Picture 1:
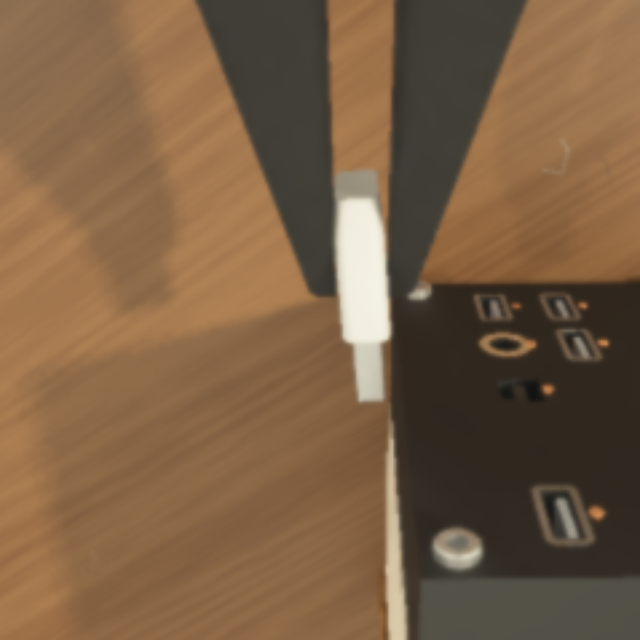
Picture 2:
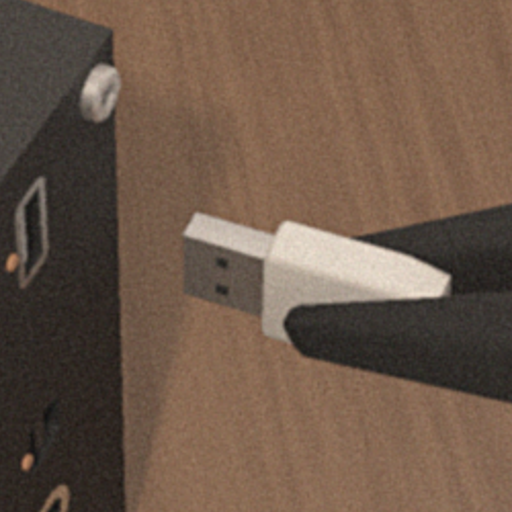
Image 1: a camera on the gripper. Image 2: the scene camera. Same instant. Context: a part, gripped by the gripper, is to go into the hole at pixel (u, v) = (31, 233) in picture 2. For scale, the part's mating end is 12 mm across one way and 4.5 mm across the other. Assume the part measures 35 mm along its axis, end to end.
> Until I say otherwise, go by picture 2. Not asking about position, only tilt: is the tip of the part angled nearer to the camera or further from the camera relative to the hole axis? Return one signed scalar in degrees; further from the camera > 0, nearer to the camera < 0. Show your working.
If it were straight, the part would be seen about 73° from end-on
It's seen about 75° from end-on
Its tail end leans 75 - 73 = 2° further from the camera, so its tip points nearer to the camera
Final answer: -2
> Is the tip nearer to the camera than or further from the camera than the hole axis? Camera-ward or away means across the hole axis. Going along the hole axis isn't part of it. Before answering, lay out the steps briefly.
Picture 2: tip at [188, 253], hole at [31, 233]
Picture 1: tip at [370, 384], hole at [561, 513]
Let g be the gap along the axis, d the offset away from picture 2's camera, and s the offset downward in picture 2
s ≈ -4.4 mm
In picture 2 it looks 20.6 mm out along the axis: 0.94 g + 0.35 d = 20.6
In picture 1 it looks -34.7 mm across the axis (right is positive): -0.82 d + 0.58 s = -34.7
Solving: g = 7.3 mm, d = 39.2 mm
Final answer: further
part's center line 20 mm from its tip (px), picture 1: [362, 276]
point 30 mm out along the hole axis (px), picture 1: [585, 332]
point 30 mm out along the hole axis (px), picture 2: [259, 316]
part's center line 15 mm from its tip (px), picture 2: [293, 284]
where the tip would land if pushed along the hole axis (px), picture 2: [139, 235]
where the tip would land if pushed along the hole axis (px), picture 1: [370, 420]
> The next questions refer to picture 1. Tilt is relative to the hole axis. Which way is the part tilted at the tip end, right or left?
Right
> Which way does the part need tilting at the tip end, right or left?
Left
